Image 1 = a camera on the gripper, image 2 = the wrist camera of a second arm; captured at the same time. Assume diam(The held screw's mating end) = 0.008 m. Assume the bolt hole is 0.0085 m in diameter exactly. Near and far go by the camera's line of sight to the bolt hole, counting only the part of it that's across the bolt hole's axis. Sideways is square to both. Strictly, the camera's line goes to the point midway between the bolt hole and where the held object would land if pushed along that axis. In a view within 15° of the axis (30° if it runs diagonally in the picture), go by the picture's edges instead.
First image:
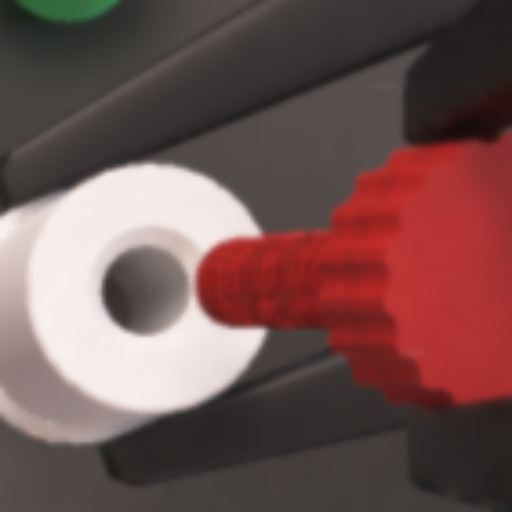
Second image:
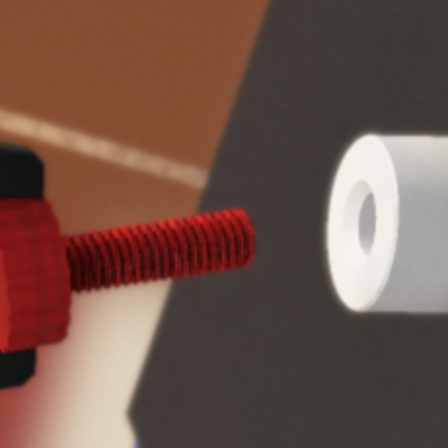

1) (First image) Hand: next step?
Swing the held screw's rear end 10° toward the top of the picture and 8° toward the viewer, pivoting on its tip. Shift the held screw 2.1 mm toward the top of the picture and 0.9 mm toward the viewer. Then guide it straight in.
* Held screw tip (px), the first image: (233, 283)
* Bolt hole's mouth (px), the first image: (151, 288)
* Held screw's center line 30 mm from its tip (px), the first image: (468, 275)
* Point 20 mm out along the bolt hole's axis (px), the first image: (234, 256)
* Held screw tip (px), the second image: (243, 238)
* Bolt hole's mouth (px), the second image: (358, 224)
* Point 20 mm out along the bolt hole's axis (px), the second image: (209, 222)
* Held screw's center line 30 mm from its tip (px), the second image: (21, 272)
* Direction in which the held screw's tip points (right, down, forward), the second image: [0.97, -0.17, 0.17]
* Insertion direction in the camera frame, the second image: [1.00, 0.01, 0.05]
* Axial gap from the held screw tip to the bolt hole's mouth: 15.7 mm
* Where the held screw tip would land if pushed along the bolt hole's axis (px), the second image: (361, 239)
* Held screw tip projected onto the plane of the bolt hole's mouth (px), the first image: (168, 306)
